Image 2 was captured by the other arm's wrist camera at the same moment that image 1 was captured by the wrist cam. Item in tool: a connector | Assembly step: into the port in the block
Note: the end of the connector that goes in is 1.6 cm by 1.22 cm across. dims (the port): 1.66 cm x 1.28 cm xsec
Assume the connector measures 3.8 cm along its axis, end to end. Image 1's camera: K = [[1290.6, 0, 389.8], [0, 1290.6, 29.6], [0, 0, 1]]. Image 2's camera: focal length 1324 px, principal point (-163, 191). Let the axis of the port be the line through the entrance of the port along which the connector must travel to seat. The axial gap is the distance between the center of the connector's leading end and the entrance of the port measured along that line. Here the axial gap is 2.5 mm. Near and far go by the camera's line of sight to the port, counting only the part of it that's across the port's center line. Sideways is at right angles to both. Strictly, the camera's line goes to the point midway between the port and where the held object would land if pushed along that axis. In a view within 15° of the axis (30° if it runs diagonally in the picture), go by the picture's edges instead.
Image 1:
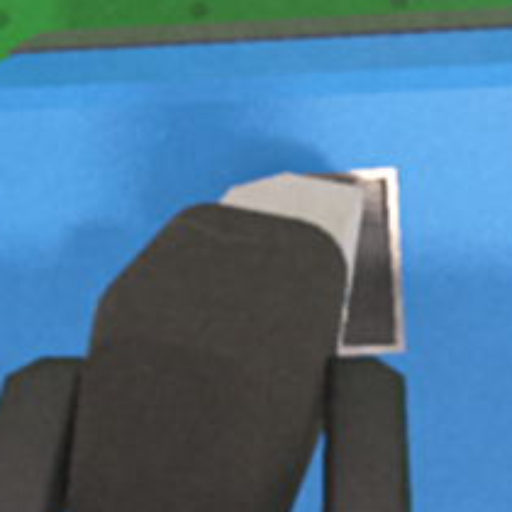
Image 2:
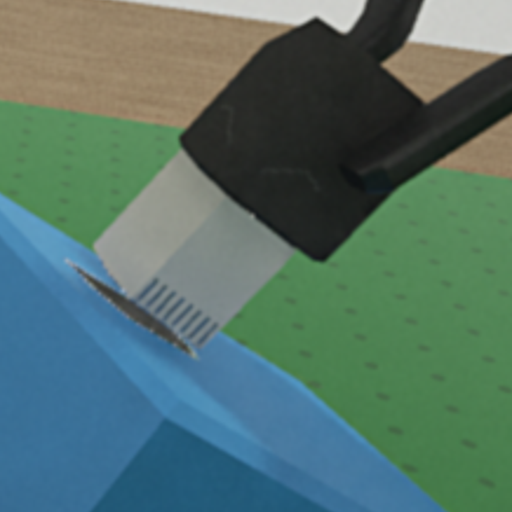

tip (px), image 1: (288, 256)
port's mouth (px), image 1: (324, 264)
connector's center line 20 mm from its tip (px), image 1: (234, 346)
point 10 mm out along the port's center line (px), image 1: (317, 302)
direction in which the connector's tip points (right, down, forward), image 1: [0.13, -0.18, 0.98]
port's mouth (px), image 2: (137, 313)
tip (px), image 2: (151, 302)
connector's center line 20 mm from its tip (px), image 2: (267, 180)
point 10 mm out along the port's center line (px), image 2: (186, 249)
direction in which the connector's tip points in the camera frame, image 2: [-0.61, 0.74, 0.27]
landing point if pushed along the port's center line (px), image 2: (139, 318)
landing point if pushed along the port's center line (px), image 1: (290, 248)

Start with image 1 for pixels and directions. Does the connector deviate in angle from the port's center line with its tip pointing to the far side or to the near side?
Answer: near side

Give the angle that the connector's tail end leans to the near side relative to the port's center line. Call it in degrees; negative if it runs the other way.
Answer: -3

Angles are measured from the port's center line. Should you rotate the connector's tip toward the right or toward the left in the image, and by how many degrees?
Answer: Toward the left, 6°

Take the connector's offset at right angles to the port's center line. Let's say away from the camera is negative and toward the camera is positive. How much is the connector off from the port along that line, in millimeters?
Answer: +0.9 mm

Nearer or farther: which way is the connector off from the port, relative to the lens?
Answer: Nearer

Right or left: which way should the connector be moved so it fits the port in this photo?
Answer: right

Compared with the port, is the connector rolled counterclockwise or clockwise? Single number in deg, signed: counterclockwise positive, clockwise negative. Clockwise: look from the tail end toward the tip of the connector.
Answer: -12
